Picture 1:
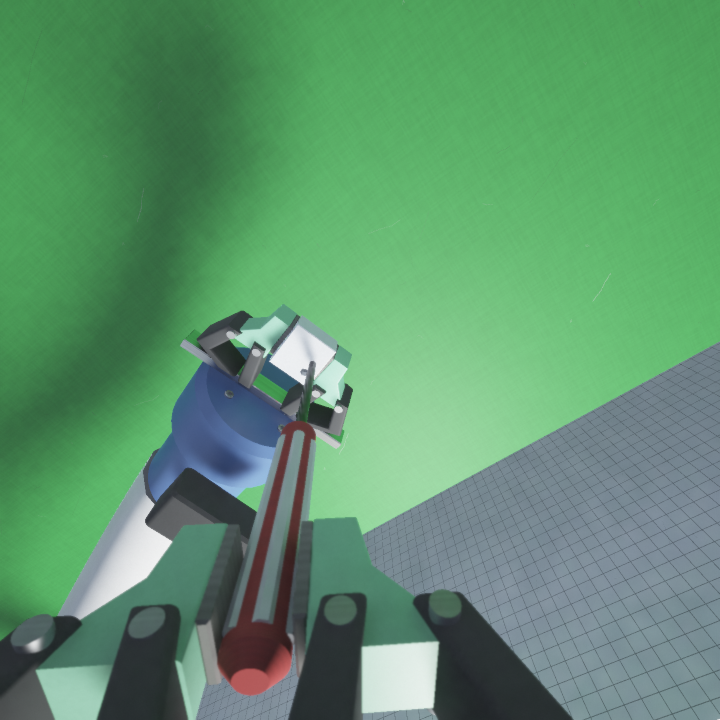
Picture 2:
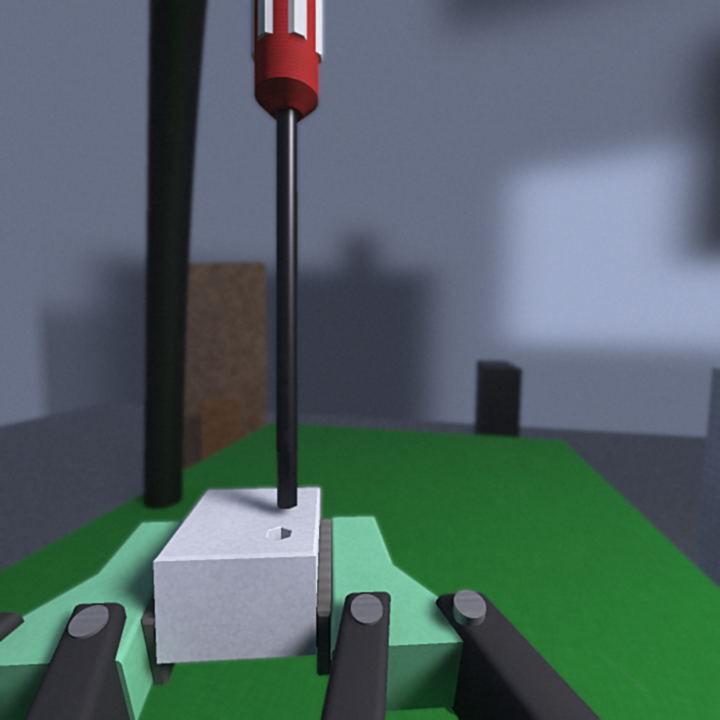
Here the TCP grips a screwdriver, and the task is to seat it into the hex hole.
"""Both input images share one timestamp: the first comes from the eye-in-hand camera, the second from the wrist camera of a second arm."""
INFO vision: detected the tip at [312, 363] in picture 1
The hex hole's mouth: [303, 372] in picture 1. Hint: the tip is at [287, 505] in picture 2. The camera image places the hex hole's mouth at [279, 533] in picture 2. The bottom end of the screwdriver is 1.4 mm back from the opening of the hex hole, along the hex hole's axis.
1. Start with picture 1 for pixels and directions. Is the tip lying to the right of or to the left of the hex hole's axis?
right

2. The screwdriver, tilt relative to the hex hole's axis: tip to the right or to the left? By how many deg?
left, 1 deg

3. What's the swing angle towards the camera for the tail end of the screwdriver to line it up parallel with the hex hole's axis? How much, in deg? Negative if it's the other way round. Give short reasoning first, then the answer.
If it were straight, the screwdriver would be seen about 23° from end-on
It's seen about 19° from end-on
Its tail end leans 23 - 19 = 4° nearer to the camera, so its tip points further from the camera
Final answer: -4

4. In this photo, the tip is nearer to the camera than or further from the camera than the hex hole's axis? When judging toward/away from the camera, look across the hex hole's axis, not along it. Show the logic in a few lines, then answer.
Picture 1: tip at [312, 363], hex hole at [303, 372]
Picture 2: tip at [287, 505], hex hole at [279, 533]
Let g be the gap along the axis, d the offset away from picture 1's camera, and s the offset to the right in picture 1
s ≈ 2.9 mm
In picture 1 it looks -5.1 mm out along the axis: 0.42 g + 0.91 d - 0.02 s = -5.1
In picture 2 it looks 4.4 mm out along the axis: 0.88 g - 0.45 d + 0.11 s = 4.4
Solving: g = 1.5 mm, d = -6.2 mm
Final answer: nearer

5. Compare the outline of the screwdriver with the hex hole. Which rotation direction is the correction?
Clockwise

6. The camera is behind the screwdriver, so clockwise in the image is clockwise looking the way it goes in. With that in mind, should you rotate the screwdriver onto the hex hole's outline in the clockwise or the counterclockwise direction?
Rotate it in the clockwise direction.

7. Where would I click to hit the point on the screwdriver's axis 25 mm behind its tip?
[308, 382]

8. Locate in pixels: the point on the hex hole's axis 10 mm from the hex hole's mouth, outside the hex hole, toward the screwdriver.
[301, 380]

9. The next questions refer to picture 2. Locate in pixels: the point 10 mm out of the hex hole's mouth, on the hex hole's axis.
[278, 472]

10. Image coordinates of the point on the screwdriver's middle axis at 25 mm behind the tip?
[286, 365]

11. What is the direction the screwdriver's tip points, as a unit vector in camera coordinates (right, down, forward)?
[0.00, 1.00, 0.01]

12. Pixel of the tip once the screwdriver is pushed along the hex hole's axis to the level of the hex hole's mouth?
[287, 513]

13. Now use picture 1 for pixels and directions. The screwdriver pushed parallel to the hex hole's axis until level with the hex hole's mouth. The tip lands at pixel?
[312, 362]

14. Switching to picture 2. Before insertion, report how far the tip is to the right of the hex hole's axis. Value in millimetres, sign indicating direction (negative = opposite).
1.4

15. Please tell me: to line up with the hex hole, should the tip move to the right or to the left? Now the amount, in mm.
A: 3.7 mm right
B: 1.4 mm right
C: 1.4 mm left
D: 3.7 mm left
C

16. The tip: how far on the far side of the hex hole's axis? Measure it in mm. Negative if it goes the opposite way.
6.7

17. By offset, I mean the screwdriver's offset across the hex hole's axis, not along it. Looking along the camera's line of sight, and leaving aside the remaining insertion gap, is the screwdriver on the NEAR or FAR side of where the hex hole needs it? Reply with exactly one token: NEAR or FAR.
FAR

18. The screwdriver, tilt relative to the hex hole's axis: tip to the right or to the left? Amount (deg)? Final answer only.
0 deg
